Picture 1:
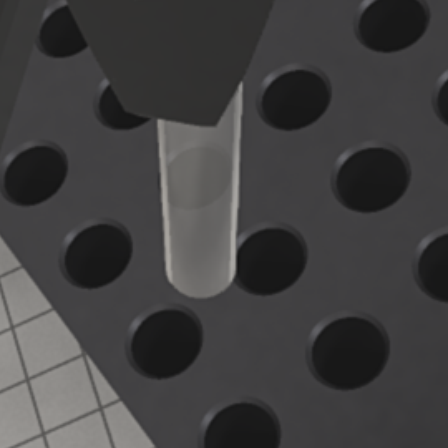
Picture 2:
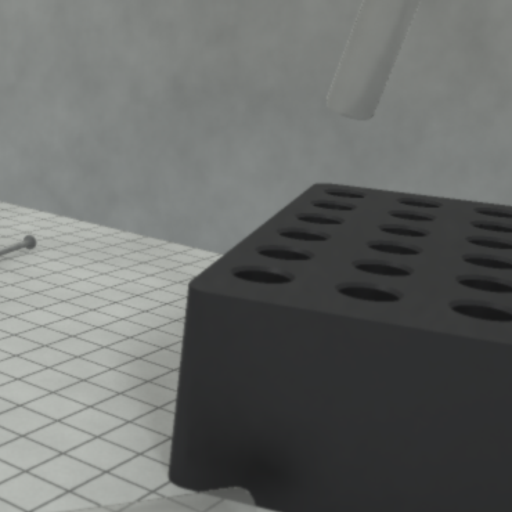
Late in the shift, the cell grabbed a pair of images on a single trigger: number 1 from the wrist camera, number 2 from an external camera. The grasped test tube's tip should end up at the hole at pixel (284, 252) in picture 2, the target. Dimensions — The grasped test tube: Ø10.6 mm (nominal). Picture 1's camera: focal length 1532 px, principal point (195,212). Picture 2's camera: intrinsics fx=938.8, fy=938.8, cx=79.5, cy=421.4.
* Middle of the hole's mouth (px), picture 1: (163,340)
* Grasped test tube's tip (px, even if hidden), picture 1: (200,269)
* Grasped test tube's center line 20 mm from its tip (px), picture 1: (200,207)
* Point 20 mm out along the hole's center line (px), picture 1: (126,295)
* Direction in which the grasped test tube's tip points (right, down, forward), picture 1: [0.01, 0.47, 0.88]
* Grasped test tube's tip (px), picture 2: (348,110)
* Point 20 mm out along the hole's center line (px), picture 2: (297,169)
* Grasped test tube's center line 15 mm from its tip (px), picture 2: (376,39)
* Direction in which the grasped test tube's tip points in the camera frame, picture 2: [-0.20, 0.76, 0.61]
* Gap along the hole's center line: 35.4 mm
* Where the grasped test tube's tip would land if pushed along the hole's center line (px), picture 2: (321,272)
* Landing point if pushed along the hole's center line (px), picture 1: (260,355)
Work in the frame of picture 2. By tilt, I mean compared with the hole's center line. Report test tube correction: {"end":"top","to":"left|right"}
{"end":"top","to":"left"}
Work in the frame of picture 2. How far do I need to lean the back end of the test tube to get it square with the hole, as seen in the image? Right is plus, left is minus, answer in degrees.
-12°
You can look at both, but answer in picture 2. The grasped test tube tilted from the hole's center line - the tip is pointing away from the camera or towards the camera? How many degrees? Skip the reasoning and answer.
12° away
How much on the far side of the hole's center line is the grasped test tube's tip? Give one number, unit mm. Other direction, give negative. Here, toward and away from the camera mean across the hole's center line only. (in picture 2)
-15.6
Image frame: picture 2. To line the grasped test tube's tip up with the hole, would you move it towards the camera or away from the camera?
Away
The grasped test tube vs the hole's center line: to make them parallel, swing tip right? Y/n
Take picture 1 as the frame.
Yes
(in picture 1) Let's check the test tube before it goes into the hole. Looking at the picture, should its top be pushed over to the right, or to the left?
Left
